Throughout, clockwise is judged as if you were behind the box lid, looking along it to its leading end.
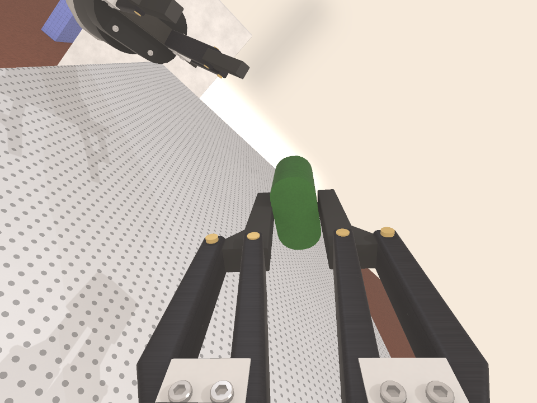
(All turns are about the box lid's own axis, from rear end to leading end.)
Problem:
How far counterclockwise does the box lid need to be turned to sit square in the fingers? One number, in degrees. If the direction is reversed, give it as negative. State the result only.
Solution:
-7
